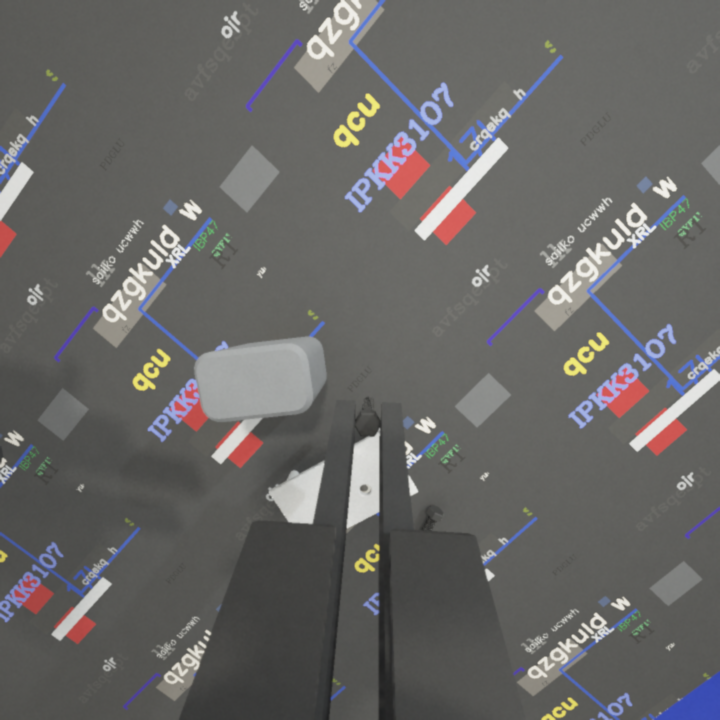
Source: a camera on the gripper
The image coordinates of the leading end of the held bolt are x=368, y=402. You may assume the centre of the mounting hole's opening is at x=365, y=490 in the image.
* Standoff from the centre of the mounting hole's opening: 0.0072 m
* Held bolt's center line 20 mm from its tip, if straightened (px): x=369, y=418
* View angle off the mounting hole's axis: 32.4°
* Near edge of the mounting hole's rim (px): x=365, y=484
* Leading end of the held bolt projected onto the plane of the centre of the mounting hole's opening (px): x=368, y=397
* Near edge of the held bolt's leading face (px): x=368, y=396
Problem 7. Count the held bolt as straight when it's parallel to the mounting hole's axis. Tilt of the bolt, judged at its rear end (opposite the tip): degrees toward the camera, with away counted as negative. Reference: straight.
3.2°
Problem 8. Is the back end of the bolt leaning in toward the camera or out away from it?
toward
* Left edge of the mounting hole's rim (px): x=359, y=490
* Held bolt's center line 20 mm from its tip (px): x=368, y=415
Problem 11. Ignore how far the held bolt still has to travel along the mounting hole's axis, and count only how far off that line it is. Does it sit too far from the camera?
No.
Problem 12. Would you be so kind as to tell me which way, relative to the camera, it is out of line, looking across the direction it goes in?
Toward the camera
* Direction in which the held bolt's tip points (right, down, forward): [0.03, -0.09, 1.00]
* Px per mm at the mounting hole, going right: 2.1
